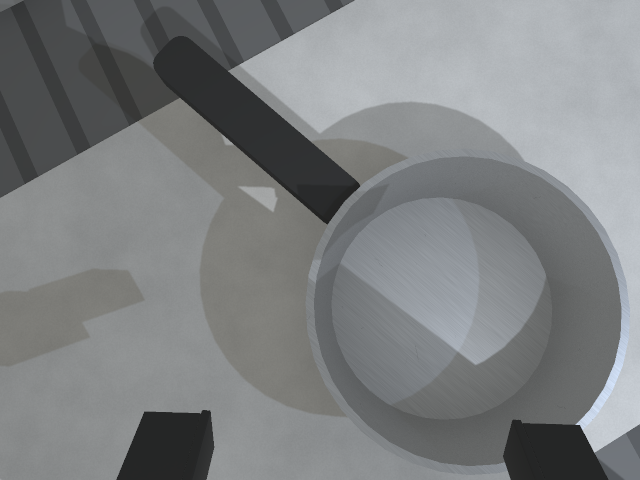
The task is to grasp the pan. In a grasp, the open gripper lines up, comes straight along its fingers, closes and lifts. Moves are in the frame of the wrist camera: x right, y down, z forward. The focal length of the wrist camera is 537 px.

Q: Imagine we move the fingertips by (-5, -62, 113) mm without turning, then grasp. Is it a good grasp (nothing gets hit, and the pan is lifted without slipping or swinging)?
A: No.
